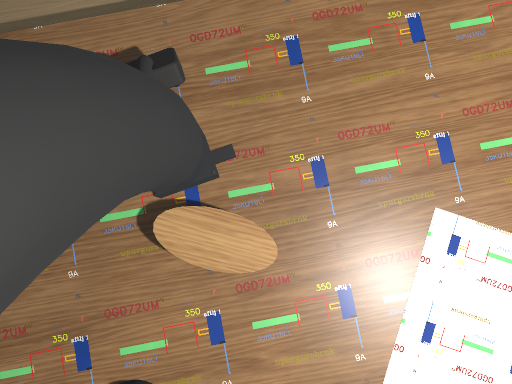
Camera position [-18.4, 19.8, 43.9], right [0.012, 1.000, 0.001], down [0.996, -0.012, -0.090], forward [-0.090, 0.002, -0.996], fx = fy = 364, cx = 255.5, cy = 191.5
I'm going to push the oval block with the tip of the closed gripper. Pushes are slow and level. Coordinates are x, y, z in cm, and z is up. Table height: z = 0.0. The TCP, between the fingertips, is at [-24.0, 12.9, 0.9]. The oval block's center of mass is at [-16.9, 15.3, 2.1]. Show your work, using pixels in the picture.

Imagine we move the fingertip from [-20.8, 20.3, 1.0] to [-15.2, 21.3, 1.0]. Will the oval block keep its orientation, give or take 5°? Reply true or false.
Center of mass: [217, 238]
Path: [260, 204] to [269, 252]
Looking along the push, its line passes 5.6 cm left of the center of mass.
Pushing on the left turns it clockwise.
Answer: false
